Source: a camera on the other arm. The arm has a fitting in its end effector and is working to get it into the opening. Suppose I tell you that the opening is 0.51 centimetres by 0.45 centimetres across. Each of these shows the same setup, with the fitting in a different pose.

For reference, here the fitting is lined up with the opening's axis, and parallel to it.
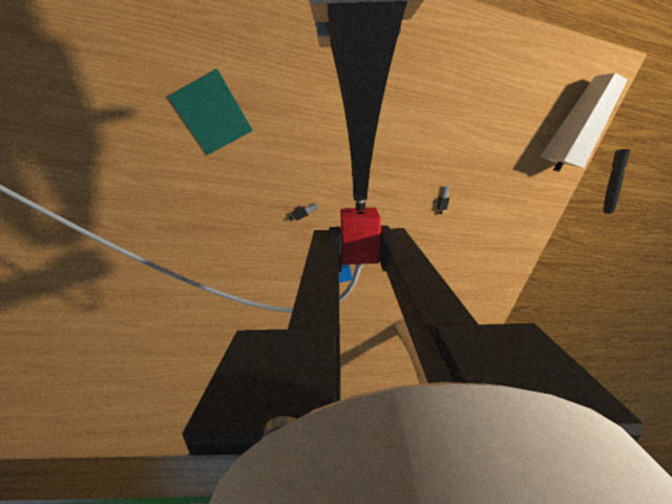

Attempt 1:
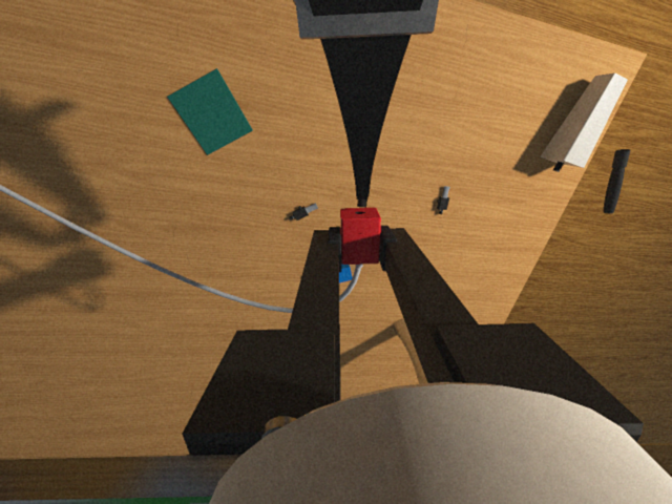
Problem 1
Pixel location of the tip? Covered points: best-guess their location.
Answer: (361, 206)

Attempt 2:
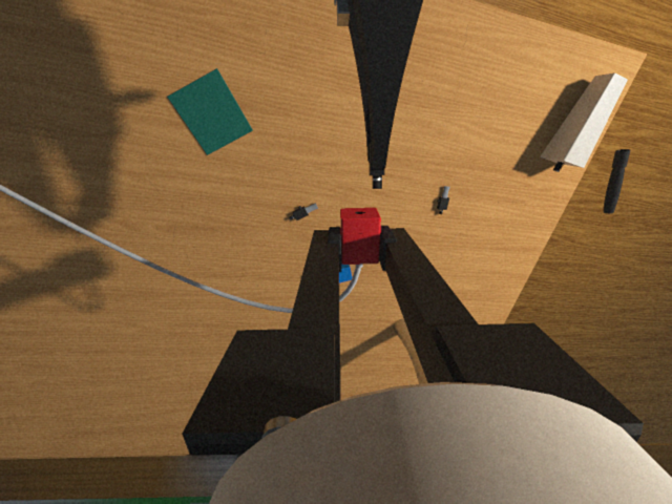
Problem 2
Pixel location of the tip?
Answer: (376, 188)

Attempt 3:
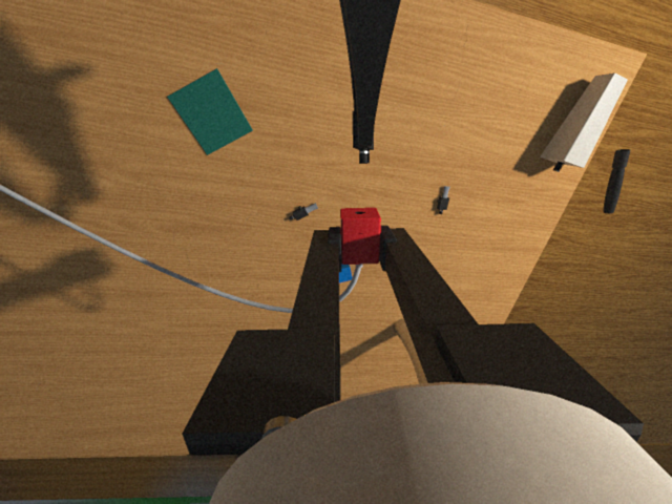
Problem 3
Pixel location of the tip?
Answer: (363, 163)

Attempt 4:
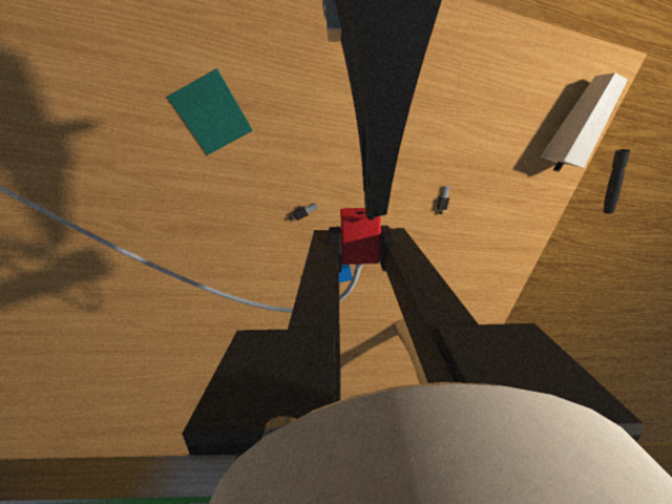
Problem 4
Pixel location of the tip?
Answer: (370, 216)
